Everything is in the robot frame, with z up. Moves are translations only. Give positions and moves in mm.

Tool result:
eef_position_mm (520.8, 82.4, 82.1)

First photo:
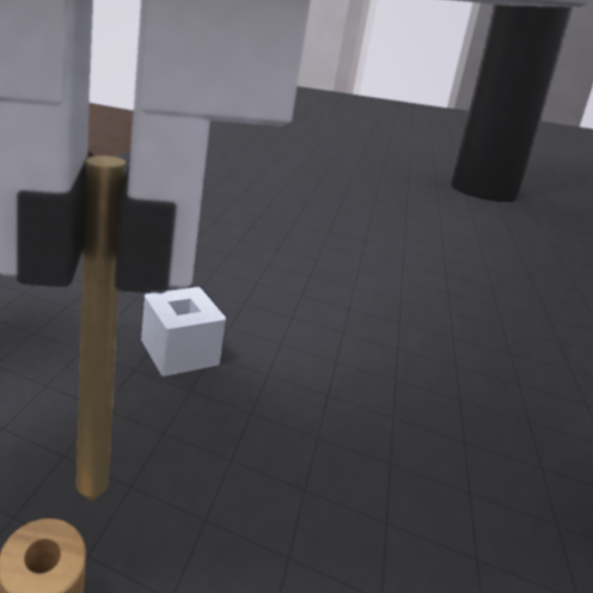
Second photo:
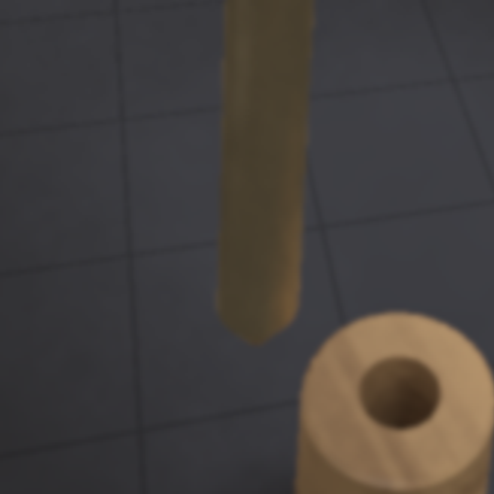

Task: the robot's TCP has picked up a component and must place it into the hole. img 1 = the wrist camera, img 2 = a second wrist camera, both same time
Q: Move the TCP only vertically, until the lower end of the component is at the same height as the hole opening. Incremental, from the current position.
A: (0.0, 0.0, -4.4)
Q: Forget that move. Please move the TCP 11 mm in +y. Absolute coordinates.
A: (520.8, 93.4, 82.1)
